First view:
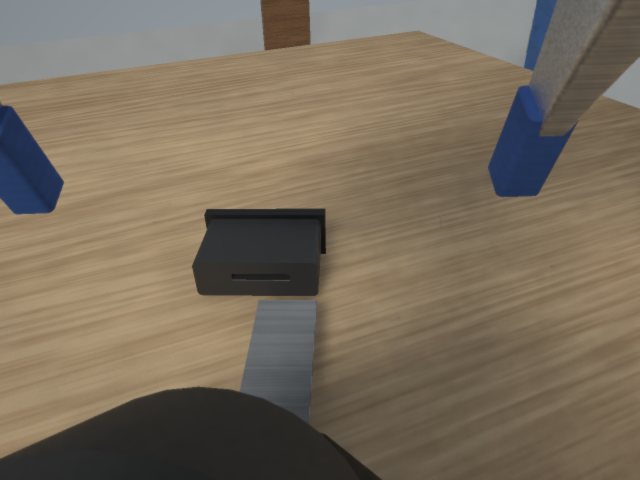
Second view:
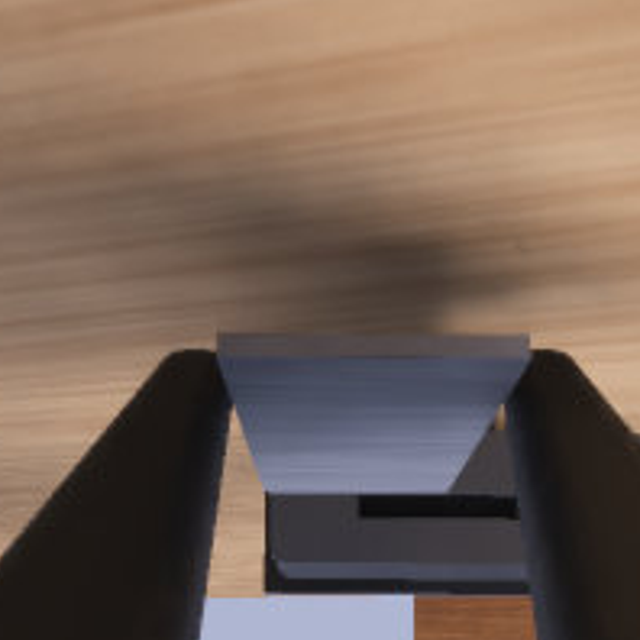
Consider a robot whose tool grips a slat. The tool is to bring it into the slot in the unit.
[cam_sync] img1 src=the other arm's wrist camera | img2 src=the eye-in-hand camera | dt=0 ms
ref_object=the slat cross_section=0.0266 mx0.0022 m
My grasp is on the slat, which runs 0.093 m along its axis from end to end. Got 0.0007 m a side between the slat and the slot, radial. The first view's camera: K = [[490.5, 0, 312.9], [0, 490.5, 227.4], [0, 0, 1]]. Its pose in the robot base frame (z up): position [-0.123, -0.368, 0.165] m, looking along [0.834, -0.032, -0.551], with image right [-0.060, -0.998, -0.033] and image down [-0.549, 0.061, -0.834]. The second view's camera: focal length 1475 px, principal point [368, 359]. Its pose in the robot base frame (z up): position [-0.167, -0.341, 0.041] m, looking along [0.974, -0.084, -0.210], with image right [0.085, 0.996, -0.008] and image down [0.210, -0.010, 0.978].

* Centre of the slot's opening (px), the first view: [260, 277]
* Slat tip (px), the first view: [287, 301]
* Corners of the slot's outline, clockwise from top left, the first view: [231, 274], [289, 274], [289, 280], [232, 280]
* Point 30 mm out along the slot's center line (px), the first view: [251, 321]
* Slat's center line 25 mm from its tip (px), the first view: [282, 342]
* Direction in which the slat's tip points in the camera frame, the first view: [0.05, -0.55, 0.83]
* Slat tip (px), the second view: [355, 485]
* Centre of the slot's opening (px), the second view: [448, 505]
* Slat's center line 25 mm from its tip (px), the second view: [359, 460]
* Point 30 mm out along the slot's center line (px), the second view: [465, 481]
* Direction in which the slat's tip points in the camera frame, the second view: [-0.03, 0.21, 0.98]
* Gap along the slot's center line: 16 mm
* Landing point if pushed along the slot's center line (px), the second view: [354, 498]
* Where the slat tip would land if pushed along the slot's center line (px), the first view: [290, 279]

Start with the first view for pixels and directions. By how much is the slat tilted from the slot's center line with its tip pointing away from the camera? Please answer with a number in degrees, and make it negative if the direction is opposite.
0

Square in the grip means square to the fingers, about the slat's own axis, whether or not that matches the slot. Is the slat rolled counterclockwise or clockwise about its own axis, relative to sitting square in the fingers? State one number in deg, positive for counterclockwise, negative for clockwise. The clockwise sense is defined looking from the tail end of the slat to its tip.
0

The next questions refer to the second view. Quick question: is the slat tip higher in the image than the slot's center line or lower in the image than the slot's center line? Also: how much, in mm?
1 mm higher
